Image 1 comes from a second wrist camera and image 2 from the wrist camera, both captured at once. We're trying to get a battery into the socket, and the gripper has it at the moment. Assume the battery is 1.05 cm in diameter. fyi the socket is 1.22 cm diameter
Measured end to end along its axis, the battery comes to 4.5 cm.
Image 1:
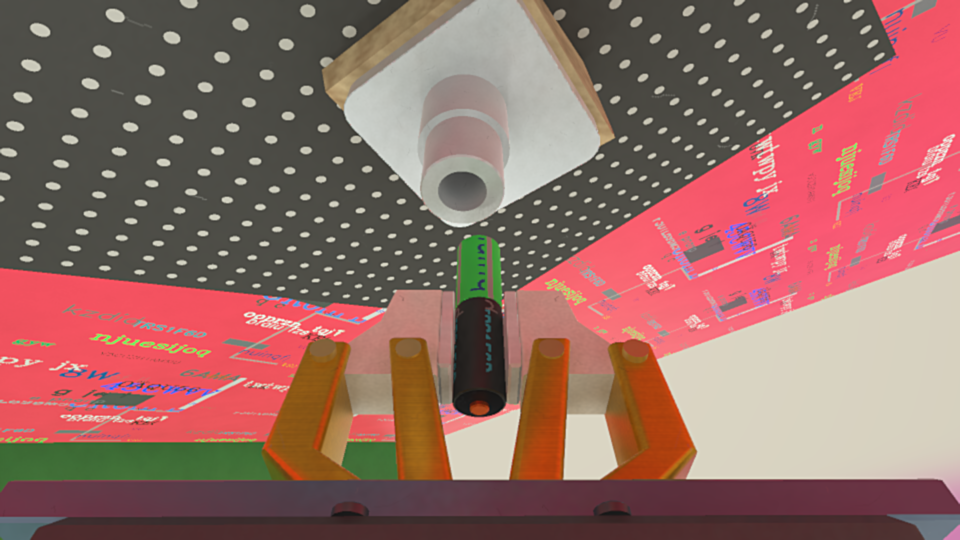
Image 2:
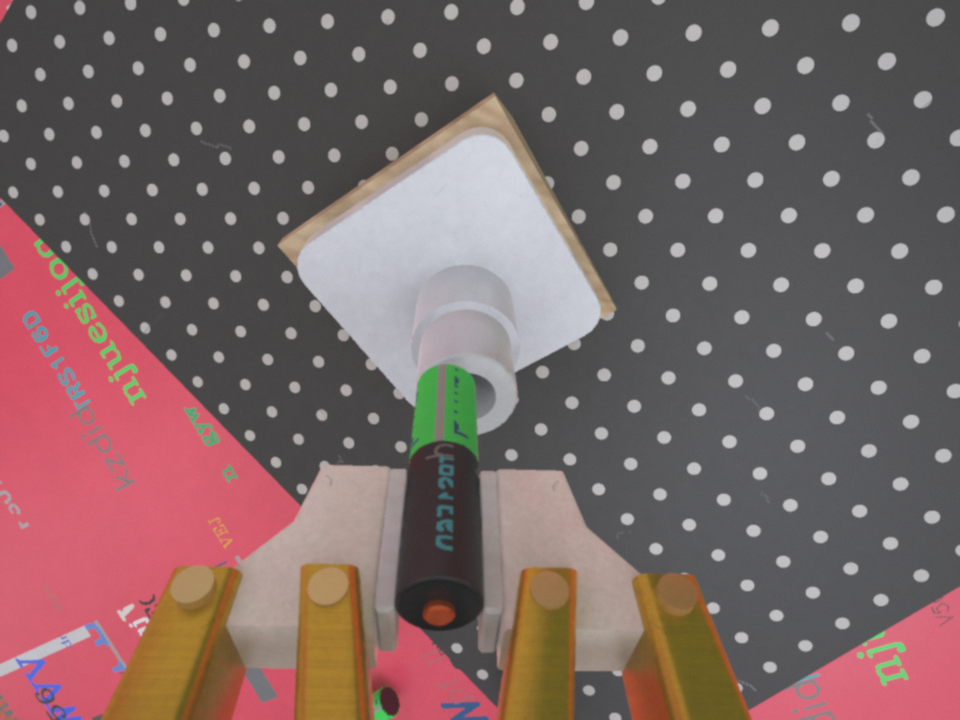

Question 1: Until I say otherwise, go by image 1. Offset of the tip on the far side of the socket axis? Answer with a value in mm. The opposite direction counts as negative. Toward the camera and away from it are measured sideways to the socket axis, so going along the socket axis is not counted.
9.9
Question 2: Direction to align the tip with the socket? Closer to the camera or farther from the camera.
Closer
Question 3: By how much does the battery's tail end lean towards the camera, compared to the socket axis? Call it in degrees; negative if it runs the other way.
0
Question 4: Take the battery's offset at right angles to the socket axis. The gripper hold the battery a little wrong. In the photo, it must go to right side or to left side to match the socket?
Left side
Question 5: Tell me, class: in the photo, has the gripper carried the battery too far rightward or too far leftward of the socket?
It has carried it too far rightward.
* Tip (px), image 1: (478, 250)
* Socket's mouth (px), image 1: (462, 191)
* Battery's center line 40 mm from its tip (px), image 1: (479, 387)
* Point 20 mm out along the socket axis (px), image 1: (460, 245)
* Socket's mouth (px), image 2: (466, 397)
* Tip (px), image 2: (446, 387)
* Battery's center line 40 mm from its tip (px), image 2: (440, 578)
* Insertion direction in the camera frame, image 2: [-0.02, -0.55, 0.84]
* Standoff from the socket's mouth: 10.4 mm
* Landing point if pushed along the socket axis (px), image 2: (447, 355)
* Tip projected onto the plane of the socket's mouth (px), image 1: (478, 223)
